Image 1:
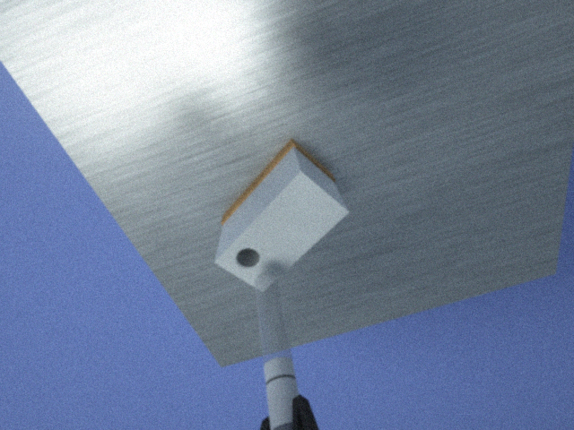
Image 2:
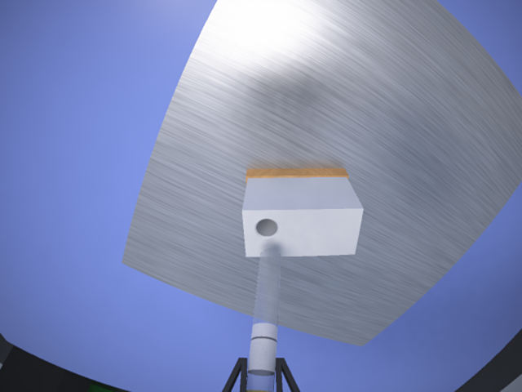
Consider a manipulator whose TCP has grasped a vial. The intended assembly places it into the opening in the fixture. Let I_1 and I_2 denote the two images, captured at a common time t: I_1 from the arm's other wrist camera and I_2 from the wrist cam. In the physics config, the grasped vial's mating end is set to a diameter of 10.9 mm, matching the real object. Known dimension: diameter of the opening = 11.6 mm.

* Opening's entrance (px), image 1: (248, 259)
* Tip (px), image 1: (265, 279)
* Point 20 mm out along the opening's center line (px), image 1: (246, 286)
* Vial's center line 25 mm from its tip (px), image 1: (272, 325)
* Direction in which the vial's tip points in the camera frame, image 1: [-0.17, -0.61, 0.78]
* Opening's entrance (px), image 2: (266, 228)
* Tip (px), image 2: (270, 254)
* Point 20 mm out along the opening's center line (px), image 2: (266, 253)
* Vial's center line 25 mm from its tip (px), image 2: (267, 295)
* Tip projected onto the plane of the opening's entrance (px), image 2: (270, 243)
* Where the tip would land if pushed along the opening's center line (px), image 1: (265, 266)

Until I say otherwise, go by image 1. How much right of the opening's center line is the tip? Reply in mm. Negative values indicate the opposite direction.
9.0

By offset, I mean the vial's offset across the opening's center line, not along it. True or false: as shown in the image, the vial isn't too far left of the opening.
True

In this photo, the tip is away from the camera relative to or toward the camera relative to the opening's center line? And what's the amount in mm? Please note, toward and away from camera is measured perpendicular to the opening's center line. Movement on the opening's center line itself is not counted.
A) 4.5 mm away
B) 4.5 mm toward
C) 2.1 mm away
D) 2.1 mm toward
A

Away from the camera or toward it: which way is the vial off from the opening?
away

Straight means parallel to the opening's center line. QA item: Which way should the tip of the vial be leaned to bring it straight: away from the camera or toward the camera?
The tip should be leaned 9° away from the camera.

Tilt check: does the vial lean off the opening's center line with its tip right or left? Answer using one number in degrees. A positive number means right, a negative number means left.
-7

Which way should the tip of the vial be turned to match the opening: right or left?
Right

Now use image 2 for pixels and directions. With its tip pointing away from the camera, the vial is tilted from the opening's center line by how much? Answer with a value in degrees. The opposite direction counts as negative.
-11

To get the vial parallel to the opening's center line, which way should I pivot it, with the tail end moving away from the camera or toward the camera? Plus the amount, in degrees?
Toward, 11°
